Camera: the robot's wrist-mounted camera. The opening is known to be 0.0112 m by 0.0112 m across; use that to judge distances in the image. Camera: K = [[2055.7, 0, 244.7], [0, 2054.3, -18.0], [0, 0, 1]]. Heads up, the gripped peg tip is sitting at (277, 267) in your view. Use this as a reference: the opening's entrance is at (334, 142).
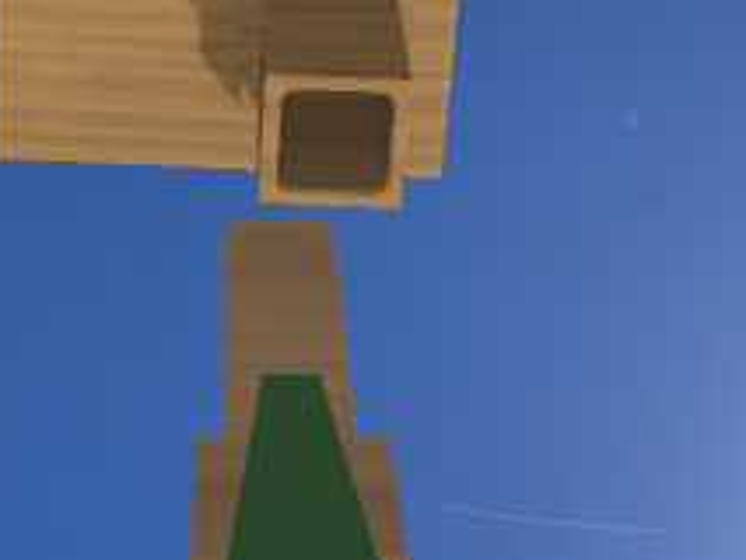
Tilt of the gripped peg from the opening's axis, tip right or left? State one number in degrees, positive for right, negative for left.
-1
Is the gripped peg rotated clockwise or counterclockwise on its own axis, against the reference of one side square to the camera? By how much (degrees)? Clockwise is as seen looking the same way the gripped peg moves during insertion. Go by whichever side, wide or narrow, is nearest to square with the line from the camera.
clockwise, 3°
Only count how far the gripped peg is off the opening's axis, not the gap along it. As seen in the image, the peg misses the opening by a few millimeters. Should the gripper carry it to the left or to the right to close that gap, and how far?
To the right, 6.3 mm
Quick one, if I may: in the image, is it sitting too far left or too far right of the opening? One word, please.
left
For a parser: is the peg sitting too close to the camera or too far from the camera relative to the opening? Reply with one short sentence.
It is too far from the camera.
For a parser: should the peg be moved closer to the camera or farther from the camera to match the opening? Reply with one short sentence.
It should be moved closer to the camera.
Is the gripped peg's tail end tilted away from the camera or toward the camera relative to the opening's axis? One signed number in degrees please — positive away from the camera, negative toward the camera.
-5
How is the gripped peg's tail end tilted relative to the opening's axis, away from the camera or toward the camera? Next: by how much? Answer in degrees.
toward, 5°
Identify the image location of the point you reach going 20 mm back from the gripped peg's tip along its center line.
(283, 366)
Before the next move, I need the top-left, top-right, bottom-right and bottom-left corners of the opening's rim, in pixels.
(281, 89), (394, 94), (385, 193), (275, 188)
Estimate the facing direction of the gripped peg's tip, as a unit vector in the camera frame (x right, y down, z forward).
[-0.01, -0.31, 0.95]
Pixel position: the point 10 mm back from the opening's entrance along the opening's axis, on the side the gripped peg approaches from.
(338, 190)
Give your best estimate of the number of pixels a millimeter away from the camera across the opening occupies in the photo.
8.9
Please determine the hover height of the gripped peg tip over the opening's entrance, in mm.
6.1 mm
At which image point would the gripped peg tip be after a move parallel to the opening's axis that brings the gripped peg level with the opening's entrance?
(277, 237)
